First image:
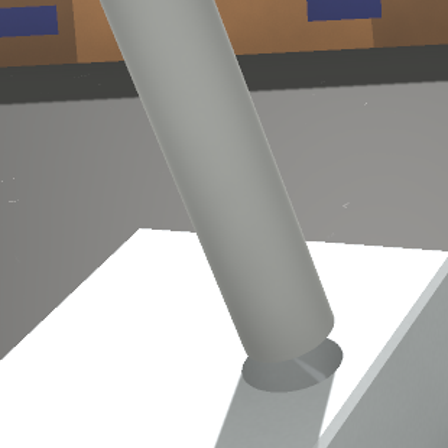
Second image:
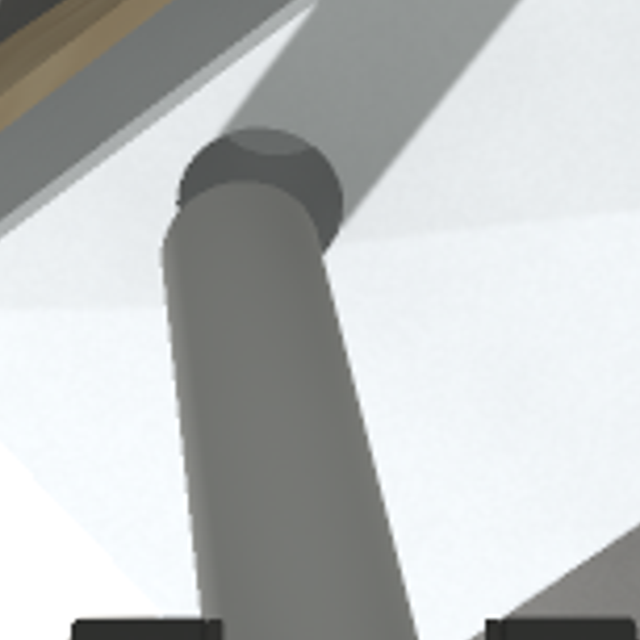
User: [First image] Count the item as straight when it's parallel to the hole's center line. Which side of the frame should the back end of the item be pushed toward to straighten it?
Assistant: Right
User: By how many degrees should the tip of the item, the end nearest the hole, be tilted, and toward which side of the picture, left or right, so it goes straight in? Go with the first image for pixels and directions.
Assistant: 9° to the left
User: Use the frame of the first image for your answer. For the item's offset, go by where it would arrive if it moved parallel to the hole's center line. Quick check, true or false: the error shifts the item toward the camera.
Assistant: False
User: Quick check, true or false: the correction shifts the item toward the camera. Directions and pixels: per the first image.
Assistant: True
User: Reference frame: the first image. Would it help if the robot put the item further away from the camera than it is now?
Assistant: No
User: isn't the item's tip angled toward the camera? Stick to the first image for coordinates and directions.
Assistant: no
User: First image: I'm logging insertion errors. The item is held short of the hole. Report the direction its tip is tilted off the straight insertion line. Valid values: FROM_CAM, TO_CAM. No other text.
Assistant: FROM_CAM
